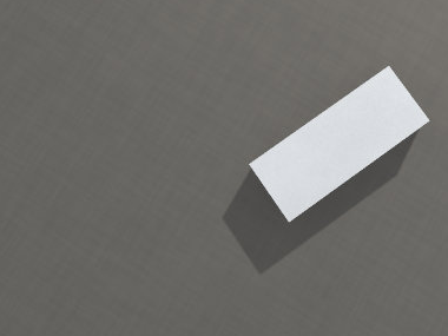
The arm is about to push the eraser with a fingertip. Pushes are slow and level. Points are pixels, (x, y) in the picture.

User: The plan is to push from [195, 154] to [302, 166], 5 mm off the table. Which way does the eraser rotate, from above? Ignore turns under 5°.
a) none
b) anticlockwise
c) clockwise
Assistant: b
